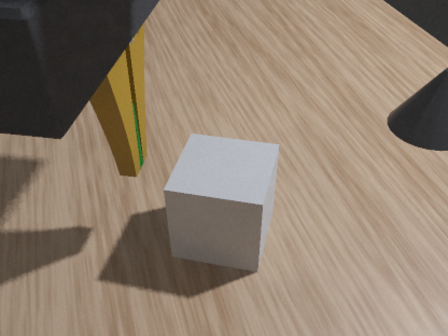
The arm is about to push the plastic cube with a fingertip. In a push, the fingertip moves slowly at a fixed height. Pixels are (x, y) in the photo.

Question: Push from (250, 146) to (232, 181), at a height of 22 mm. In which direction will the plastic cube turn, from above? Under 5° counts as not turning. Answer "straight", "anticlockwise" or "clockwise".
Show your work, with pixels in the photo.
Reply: In the photo, it goes mostly down.
The center of mass is at (224, 202). Projected to the push's height, it's at (224, 195).
The push's line passes through the center of mass.
Pushing down, through the center of mass, slides it with almost no turn.
Answer: straight
